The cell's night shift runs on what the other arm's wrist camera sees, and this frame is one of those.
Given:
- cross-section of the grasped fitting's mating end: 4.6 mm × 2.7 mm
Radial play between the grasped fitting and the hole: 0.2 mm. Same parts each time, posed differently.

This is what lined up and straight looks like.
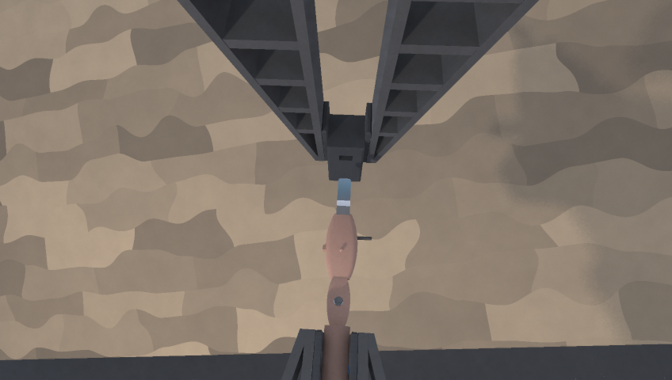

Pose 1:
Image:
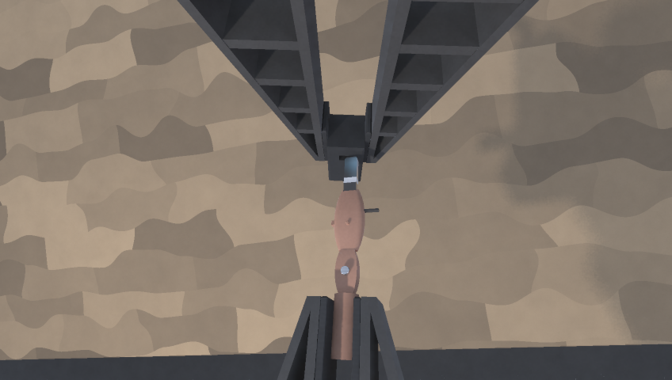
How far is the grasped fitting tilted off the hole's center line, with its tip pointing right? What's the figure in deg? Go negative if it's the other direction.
-0.1

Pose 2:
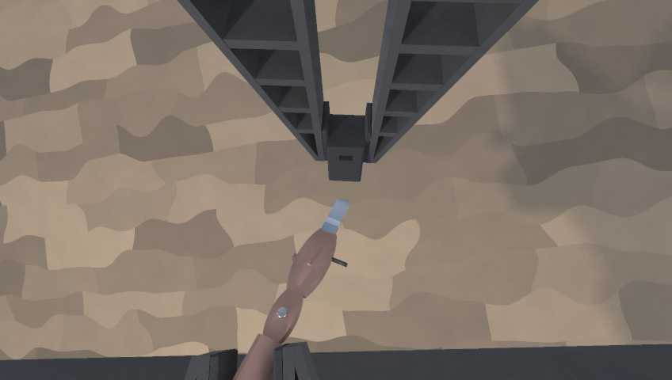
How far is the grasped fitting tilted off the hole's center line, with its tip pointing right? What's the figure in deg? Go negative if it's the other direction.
19.7

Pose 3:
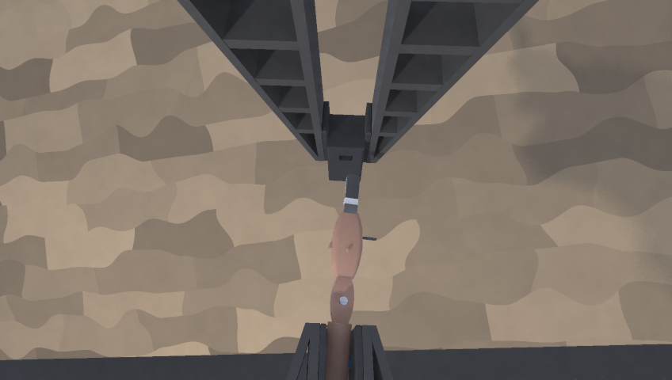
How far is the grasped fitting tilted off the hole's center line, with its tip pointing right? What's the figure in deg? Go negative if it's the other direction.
2.8

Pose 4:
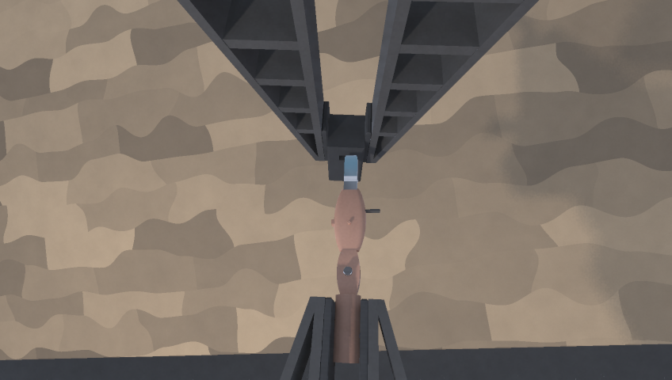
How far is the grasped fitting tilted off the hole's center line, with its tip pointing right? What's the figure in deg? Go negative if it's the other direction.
-0.9

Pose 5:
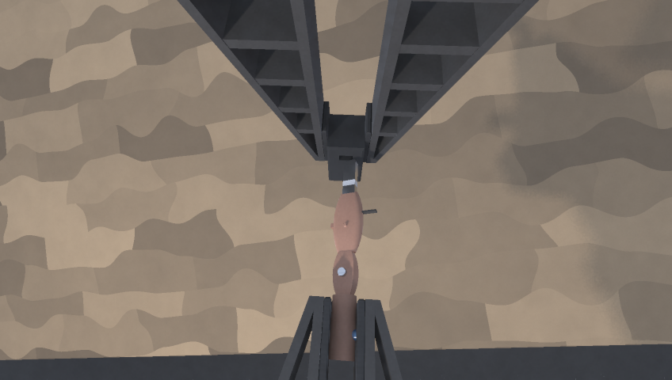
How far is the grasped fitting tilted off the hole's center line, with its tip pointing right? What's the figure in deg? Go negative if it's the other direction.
0.4
